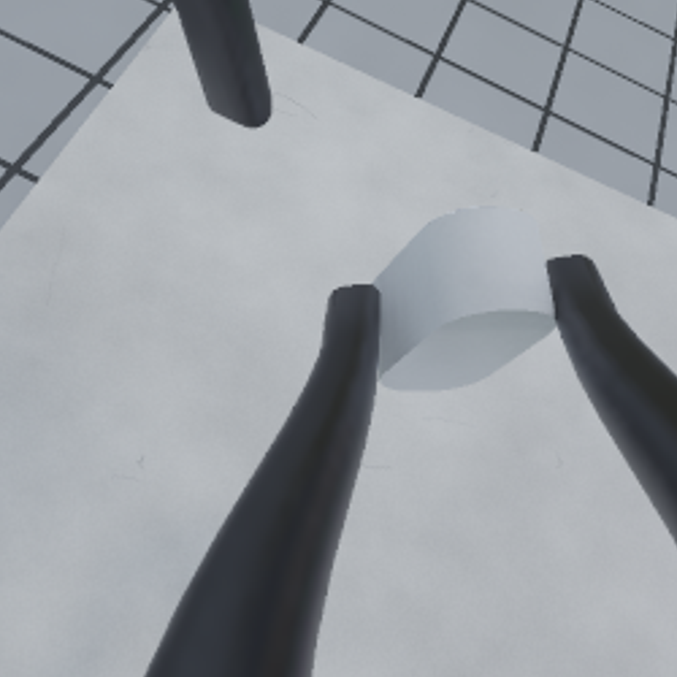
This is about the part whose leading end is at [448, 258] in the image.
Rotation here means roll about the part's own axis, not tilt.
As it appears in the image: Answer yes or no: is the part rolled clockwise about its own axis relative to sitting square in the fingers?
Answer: yes

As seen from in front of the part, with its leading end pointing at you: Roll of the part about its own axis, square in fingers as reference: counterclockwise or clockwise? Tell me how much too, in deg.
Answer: 29.1° counterclockwise
